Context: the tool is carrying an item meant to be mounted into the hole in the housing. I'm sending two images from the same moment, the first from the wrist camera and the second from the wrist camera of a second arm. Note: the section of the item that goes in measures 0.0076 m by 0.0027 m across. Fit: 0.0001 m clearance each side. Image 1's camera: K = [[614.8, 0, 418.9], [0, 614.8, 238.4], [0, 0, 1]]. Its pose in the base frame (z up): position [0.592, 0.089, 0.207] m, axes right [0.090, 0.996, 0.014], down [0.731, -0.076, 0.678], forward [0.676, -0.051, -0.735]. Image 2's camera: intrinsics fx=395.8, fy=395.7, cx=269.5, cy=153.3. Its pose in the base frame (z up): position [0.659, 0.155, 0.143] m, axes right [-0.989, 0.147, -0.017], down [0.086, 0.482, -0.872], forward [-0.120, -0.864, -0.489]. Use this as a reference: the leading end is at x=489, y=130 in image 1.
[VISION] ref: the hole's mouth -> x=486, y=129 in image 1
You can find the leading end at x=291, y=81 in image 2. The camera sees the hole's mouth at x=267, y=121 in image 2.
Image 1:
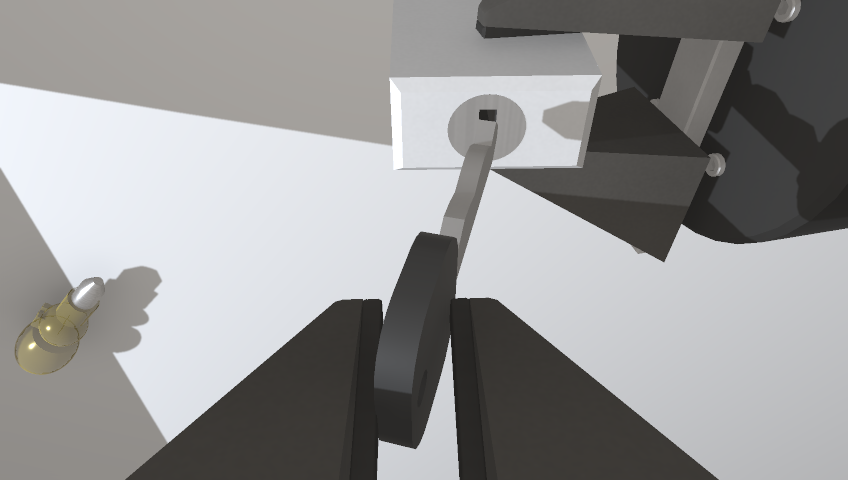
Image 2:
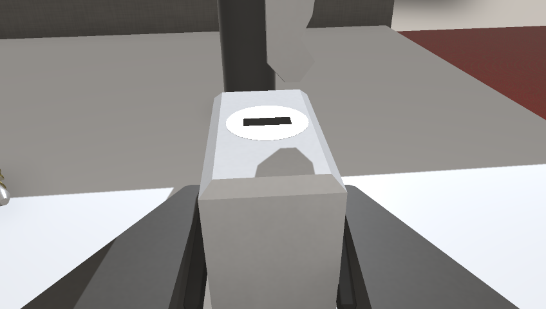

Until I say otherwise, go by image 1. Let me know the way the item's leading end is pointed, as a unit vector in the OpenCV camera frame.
[0.26, -0.65, 0.71]
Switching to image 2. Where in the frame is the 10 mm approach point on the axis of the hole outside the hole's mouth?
x=265, y=61
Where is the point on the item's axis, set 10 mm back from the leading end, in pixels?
x=290, y=15
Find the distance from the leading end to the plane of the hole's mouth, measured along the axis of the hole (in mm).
6.5
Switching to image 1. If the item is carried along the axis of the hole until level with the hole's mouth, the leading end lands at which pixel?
x=485, y=108
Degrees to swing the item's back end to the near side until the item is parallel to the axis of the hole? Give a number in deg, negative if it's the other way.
-3.5
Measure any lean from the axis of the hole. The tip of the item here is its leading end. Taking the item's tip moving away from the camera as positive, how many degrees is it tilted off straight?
3.5°
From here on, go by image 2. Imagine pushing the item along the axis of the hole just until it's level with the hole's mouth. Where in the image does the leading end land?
x=291, y=119
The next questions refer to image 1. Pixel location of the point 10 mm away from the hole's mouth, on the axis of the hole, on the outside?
x=492, y=163
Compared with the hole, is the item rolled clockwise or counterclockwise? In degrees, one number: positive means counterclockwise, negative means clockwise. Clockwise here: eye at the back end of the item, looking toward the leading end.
-0.2
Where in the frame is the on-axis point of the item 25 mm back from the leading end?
x=455, y=230
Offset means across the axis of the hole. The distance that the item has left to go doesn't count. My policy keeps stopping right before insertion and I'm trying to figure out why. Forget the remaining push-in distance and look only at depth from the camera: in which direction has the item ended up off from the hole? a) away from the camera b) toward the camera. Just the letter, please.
b
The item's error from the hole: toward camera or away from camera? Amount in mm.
Toward camera, 4.0 mm.
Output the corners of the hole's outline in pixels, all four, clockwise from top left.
x=479, y=109, x=497, y=109, x=493, y=148, x=476, y=148
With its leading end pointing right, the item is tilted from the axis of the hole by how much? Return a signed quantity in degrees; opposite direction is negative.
15.1
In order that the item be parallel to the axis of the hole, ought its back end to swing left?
no
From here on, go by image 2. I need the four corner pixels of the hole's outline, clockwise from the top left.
x=243, y=118, x=289, y=116, x=292, y=124, x=243, y=126
